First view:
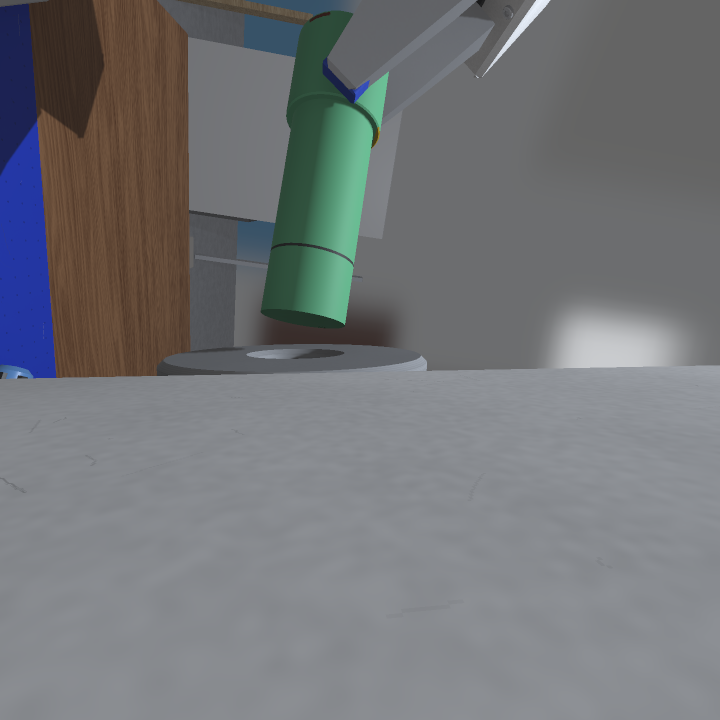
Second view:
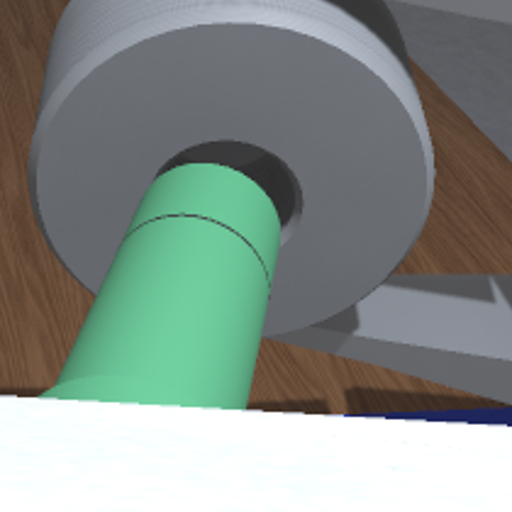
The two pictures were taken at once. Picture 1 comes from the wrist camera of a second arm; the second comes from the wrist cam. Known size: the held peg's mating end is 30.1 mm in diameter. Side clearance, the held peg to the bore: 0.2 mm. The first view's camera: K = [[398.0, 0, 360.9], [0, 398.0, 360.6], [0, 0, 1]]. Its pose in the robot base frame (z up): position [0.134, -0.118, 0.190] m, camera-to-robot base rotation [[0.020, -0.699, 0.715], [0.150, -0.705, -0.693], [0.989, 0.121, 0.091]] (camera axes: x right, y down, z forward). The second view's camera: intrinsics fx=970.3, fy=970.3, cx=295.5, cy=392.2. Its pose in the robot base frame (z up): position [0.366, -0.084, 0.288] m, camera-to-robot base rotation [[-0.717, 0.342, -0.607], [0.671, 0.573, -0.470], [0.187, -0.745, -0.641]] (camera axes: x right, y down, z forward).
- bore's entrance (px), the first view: (296, 353)
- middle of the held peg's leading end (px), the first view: (303, 319)
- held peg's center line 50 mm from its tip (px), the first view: (324, 186)
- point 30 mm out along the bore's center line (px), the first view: (294, 265)
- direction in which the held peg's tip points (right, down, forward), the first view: [-0.14, 0.99, -0.08]
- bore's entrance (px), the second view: (225, 206)
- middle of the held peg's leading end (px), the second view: (208, 230)
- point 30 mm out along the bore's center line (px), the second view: (229, 302)
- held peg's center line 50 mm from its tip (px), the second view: (161, 375)
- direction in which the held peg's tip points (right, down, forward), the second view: [0.09, -0.61, 0.78]
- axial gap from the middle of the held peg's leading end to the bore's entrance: 11.7 mm
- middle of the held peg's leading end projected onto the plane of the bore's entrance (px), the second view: (208, 195)
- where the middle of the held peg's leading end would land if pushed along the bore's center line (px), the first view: (303, 352)

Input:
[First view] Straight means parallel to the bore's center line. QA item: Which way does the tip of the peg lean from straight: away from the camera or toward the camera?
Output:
The tip leans 10.4° toward the camera.

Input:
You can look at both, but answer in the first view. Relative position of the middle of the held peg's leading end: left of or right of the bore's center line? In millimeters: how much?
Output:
right, 2.6 mm

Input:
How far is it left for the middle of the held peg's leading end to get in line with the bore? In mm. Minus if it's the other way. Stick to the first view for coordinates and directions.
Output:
2.6

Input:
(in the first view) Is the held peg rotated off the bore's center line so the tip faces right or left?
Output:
left

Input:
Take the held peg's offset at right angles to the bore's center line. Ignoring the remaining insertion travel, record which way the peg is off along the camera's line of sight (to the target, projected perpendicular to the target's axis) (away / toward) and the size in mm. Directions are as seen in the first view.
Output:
Away, 4.0 mm

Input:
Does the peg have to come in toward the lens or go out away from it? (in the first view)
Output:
in
